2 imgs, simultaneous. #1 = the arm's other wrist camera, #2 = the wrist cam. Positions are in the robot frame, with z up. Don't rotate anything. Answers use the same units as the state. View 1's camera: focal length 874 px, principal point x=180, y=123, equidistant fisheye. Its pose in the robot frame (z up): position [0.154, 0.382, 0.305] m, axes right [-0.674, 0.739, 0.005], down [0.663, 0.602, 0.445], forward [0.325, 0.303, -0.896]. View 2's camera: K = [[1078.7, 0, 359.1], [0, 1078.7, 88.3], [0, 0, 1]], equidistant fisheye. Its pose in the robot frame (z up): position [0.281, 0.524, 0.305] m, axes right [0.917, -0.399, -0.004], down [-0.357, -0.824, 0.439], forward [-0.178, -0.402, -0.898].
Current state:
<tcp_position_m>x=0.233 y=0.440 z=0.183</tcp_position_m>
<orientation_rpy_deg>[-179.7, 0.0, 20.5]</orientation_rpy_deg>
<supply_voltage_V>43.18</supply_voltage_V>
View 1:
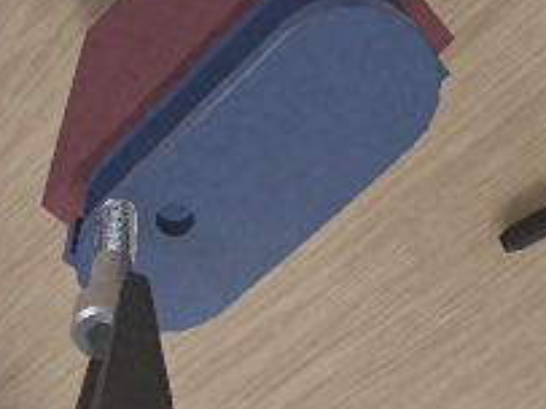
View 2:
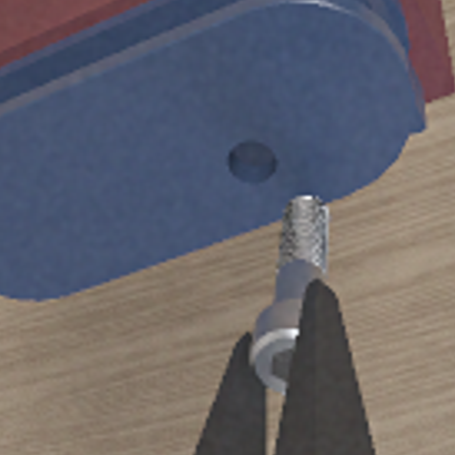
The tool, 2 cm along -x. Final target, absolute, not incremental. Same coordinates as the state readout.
x=0.213 y=0.440 z=0.183
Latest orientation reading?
[-179.7, 0.0, 20.5]
